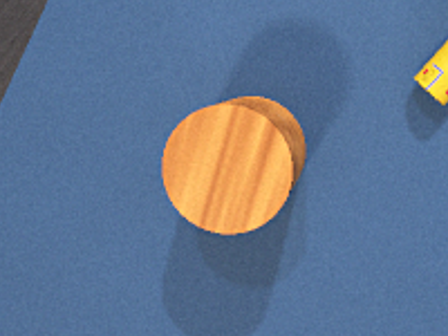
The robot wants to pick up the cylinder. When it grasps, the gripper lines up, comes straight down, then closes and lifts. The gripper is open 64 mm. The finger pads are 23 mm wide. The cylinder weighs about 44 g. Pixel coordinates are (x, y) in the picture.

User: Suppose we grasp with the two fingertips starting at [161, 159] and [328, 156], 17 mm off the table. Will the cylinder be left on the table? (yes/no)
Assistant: no
